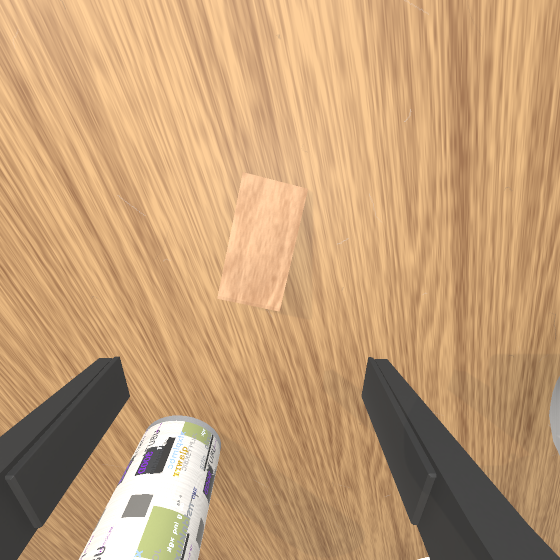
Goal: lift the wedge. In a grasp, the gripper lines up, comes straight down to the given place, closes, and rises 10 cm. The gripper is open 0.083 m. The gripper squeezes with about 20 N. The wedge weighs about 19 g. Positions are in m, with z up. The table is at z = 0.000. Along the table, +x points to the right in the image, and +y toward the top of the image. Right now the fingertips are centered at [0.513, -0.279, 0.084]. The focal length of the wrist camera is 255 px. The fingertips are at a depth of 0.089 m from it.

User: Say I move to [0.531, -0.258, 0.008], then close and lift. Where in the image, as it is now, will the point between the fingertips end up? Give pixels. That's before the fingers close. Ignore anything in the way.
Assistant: [289, 256]

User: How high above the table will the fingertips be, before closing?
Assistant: 0.008 m

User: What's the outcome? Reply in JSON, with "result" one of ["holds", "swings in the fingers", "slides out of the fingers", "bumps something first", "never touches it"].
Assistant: {"result": "holds"}

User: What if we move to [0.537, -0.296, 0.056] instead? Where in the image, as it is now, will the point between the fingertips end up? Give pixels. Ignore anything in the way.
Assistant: [304, 362]

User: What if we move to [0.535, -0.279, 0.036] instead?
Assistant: [298, 310]

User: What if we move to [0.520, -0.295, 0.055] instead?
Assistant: [270, 358]

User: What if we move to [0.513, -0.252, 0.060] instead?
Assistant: [250, 279]
